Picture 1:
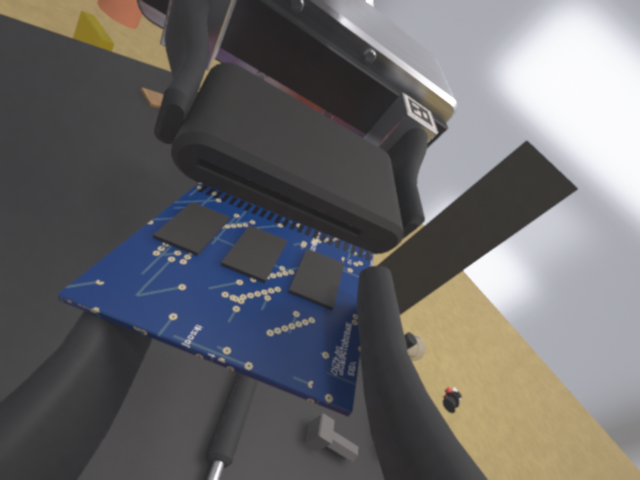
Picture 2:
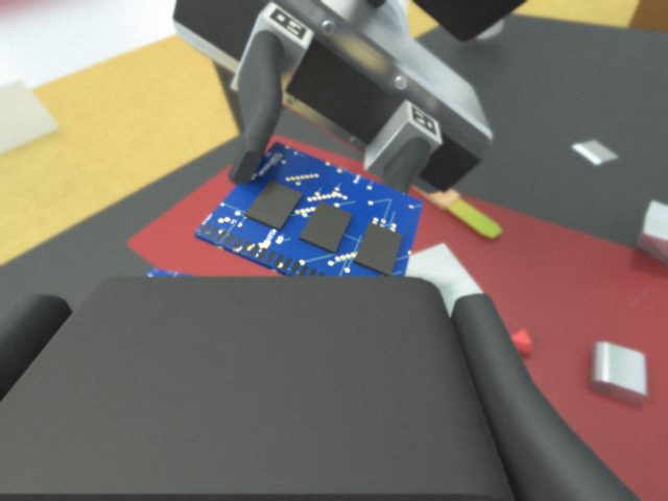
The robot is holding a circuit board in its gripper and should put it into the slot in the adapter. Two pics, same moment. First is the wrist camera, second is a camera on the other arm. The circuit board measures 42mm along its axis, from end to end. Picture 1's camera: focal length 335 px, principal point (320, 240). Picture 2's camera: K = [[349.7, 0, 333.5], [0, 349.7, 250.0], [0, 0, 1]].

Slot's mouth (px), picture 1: (288, 202)
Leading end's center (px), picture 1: (286, 220)
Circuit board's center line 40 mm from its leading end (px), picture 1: (212, 344)
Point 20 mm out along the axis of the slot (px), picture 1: (281, 263)
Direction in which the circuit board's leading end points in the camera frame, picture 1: [0.21, -0.53, 0.82]
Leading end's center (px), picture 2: (292, 277)
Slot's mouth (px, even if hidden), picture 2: (289, 298)
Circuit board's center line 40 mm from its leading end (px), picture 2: (346, 177)
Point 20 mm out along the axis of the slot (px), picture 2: (297, 241)
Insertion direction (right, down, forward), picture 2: [0.00, 0.60, -0.80]
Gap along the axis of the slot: 7 mm
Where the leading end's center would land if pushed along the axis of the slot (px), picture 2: (289, 298)
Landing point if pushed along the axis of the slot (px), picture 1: (288, 202)
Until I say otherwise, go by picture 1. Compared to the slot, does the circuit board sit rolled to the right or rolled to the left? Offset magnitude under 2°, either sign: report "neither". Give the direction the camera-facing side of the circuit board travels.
Left
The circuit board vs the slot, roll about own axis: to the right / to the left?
Left
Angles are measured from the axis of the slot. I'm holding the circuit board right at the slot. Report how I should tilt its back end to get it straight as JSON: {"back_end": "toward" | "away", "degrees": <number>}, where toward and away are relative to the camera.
{"back_end": "away", "degrees": 16.0}
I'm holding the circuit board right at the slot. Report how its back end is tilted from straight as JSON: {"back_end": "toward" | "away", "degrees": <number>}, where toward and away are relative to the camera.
{"back_end": "toward", "degrees": 16.0}
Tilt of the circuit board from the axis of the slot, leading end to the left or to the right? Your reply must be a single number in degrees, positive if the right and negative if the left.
+13.4
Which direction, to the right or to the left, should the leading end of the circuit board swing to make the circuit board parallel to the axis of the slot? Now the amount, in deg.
Left, 13.4°
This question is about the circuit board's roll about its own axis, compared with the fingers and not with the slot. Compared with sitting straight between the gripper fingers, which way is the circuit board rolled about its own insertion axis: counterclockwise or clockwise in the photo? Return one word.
clockwise
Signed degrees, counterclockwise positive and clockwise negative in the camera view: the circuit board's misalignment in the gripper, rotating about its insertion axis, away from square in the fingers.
-19.0°
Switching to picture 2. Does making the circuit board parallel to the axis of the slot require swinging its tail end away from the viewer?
Yes
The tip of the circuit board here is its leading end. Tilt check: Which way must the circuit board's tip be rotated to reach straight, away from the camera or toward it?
The tip must be rotated 12.7° toward the camera.
